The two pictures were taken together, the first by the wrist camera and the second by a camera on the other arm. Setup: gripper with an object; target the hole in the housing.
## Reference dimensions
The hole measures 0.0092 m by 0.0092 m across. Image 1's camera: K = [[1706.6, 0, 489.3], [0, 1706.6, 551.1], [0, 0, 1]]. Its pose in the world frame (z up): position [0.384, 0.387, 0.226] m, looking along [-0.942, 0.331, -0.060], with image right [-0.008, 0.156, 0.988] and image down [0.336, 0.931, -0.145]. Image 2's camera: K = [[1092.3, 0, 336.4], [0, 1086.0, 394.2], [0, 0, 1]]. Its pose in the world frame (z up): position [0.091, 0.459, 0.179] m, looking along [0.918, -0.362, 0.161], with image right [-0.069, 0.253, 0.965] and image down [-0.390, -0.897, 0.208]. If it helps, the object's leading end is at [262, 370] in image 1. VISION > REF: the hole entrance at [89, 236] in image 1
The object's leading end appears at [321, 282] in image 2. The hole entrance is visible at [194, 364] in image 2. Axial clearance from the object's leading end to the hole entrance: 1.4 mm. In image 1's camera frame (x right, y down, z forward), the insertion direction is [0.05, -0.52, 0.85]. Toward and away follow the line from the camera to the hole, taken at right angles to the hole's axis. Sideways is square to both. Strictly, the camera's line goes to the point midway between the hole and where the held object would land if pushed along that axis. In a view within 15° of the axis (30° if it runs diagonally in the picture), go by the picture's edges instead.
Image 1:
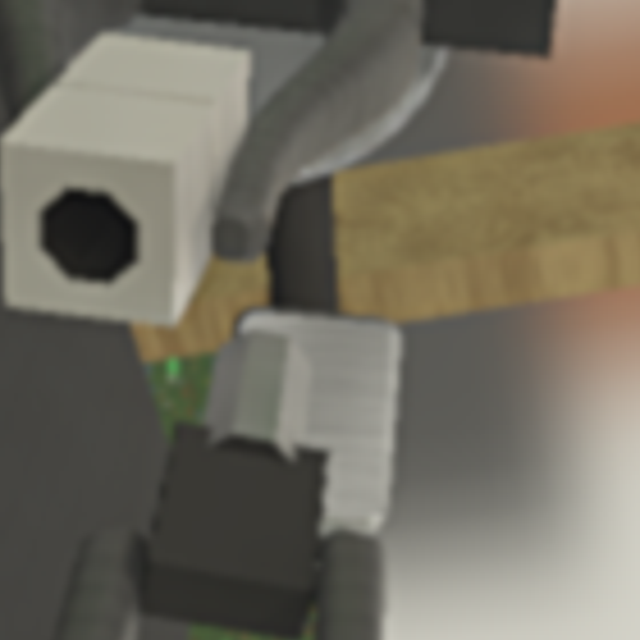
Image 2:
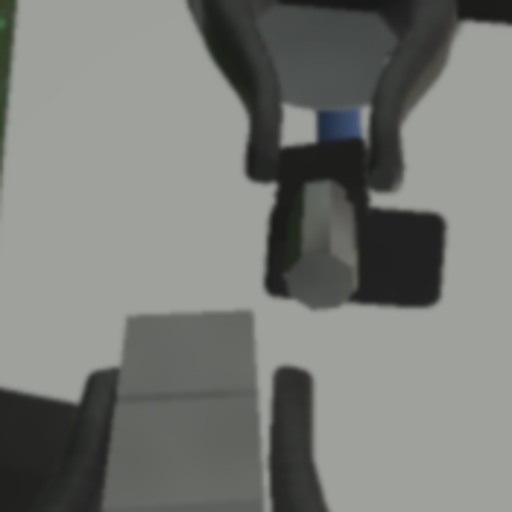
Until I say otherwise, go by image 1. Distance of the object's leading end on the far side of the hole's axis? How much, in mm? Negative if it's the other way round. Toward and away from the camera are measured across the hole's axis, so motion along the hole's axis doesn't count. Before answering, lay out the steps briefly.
Tip at [262, 370], hole at [89, 236]
Gap along the axis ≈ 1.4 mm
Pushed straight in, it lands at [265, 364]
Its miss has a component of 28.1 px further from the camera
Scale that way ≈ 9.51 px/mm
Offset = 28.1 / 9.51 = 3.0 mm
So: 3.0

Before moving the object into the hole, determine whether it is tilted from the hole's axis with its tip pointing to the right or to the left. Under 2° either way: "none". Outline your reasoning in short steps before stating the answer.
Tip at [262, 370]
30 mm back along its center line: [235, 546]
If it were straight, that would be at [200, 530]
The difference has a component of 38.3 px to the right
At about 12.52 px/mm, that's 38.3 / 12.52 = 3.1 mm
Its back end leans asin(3.1 / 30) = 6° that way, so its tip points to the left
So: left
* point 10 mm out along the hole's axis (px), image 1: [60, 277]
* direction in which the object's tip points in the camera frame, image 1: [-0.04, -0.56, 0.83]
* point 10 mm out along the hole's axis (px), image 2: [195, 325]
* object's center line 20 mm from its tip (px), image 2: [322, 209]
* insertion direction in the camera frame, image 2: [0.09, 0.57, -0.82]
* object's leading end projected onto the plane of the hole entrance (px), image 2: [322, 287]

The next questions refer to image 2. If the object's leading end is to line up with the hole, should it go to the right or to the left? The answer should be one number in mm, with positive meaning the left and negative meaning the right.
17.0

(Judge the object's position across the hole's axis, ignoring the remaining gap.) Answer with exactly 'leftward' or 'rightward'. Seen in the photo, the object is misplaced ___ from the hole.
rightward
